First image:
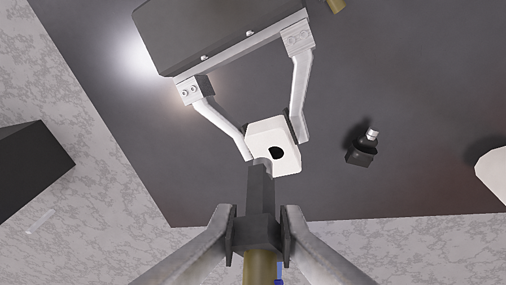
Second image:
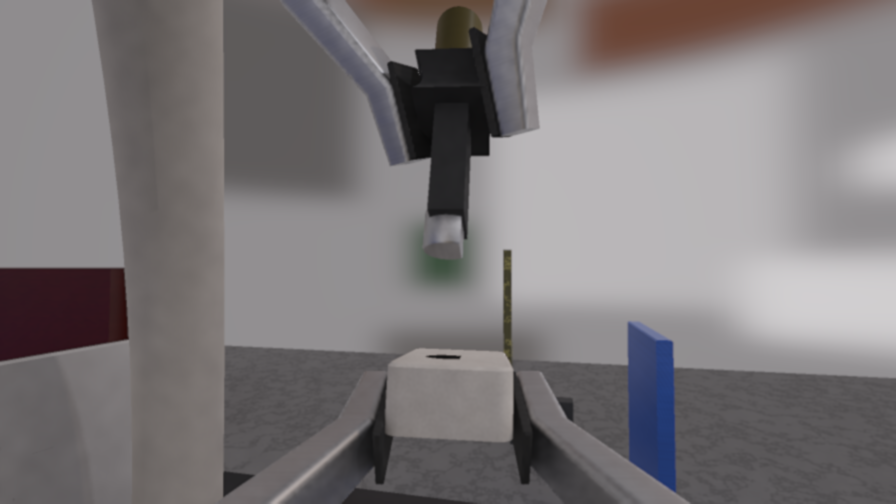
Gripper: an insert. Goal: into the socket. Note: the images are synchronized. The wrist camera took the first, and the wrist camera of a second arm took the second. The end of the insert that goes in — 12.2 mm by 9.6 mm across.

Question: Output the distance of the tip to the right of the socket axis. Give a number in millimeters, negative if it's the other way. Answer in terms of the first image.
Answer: -8
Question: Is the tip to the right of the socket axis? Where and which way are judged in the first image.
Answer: No
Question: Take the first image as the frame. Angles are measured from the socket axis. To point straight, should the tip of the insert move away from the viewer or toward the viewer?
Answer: away
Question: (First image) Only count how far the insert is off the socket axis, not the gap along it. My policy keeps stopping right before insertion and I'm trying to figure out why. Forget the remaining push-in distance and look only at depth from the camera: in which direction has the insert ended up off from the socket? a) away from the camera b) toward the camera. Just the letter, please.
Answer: b
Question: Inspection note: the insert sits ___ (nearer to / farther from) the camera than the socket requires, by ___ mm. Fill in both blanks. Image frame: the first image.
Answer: Nearer to, 15 mm
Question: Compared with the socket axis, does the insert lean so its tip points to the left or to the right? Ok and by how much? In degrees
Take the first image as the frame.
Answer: Left, 5°
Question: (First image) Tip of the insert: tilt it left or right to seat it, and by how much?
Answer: Right by 5°
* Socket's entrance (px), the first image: [275, 153]
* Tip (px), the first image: [262, 162]
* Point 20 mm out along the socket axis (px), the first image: [273, 173]
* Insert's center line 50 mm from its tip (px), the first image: [260, 255]
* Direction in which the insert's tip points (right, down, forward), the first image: [0.03, -0.77, 0.63]
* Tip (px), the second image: [447, 251]
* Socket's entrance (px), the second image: [447, 357]
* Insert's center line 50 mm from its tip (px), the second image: [456, 89]
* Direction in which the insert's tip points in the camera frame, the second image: [-0.05, 0.93, -0.35]
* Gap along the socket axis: 27 mm
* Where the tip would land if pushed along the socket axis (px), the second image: [443, 364]
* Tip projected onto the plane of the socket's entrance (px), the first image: [266, 135]
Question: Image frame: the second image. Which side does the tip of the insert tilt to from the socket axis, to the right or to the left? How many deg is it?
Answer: Left, 1°
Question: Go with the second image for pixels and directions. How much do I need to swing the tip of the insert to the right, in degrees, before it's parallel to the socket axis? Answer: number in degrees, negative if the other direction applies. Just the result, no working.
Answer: +1
